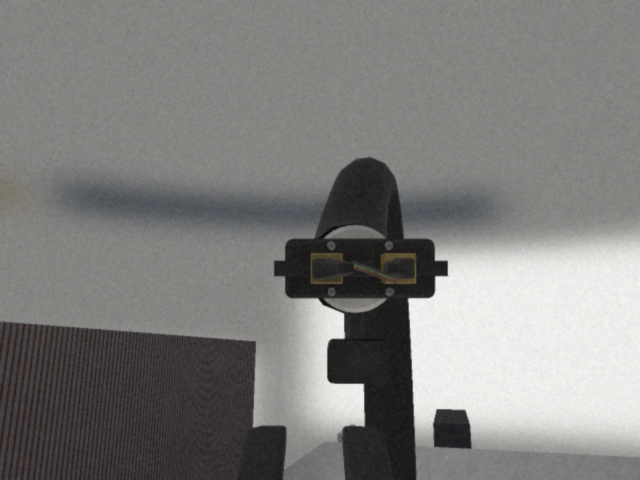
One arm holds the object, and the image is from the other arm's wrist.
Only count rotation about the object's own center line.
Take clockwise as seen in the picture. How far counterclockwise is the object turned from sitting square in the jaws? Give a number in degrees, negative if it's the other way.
-19
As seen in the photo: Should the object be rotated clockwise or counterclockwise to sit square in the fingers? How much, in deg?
Counterclockwise, 19°
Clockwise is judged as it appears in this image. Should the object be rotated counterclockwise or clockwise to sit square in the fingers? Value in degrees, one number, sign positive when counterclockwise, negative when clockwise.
19
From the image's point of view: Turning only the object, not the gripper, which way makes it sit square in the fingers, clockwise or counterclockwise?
Counterclockwise
